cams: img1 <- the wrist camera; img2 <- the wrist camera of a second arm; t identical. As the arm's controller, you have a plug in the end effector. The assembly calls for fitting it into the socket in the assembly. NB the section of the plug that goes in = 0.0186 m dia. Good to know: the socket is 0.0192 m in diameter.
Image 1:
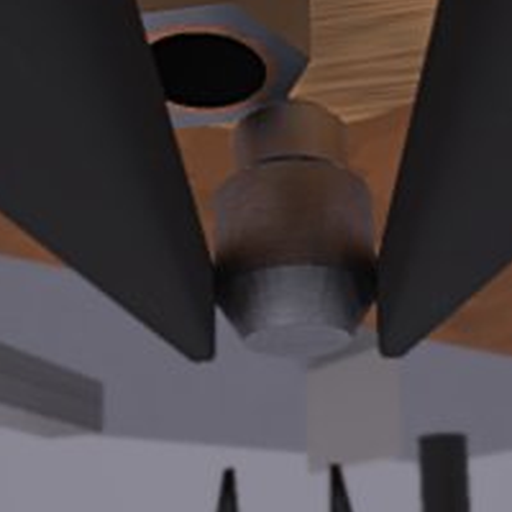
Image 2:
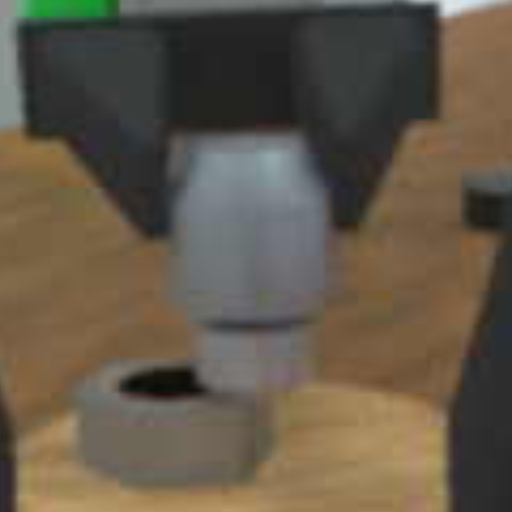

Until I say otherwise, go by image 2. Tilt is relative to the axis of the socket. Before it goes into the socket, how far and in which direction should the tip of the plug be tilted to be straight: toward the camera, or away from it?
2° away from the camera

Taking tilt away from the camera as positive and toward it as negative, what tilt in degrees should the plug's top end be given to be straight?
-2°

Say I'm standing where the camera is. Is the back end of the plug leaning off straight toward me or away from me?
Away

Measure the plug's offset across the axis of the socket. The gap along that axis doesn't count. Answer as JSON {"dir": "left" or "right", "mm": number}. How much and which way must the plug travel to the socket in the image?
{"dir": "left", "mm": 12.8}

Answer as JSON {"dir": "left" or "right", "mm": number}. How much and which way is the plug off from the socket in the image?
{"dir": "right", "mm": 12.8}

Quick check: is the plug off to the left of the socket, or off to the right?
It's off to the right.

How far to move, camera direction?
11.6 mm away from the camera.

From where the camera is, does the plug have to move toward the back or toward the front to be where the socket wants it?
back
